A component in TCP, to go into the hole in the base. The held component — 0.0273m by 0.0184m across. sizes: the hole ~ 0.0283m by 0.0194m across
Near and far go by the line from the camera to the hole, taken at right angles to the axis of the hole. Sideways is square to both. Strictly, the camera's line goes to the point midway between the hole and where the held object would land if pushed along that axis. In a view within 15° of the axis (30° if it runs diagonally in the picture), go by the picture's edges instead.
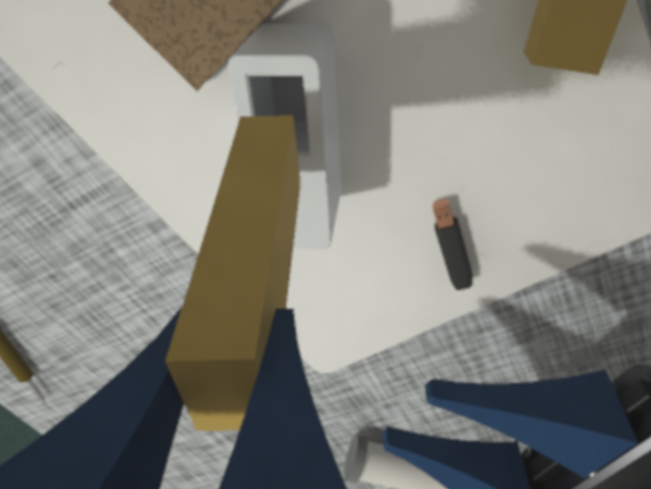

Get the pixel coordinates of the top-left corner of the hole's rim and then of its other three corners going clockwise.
(247, 76), (302, 77), (309, 153), (259, 153)
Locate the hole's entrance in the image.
(280, 116)
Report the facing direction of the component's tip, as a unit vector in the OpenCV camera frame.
[-0.03, -0.72, 0.70]
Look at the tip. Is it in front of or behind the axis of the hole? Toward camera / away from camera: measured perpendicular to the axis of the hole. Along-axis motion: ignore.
behind
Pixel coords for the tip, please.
(272, 151)
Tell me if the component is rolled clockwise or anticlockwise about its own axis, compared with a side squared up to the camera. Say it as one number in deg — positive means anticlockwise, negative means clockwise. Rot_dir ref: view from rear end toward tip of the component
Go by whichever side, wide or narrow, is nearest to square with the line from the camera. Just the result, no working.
18
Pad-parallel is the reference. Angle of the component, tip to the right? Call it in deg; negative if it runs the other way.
-3
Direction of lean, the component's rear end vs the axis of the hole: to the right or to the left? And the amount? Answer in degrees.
right, 7 degrees
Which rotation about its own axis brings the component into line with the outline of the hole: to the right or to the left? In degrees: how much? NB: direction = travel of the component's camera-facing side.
0 degrees
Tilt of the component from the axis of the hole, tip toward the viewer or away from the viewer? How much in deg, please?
toward, 3 degrees
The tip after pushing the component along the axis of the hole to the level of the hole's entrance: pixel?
(276, 141)
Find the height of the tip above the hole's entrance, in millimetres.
10 mm
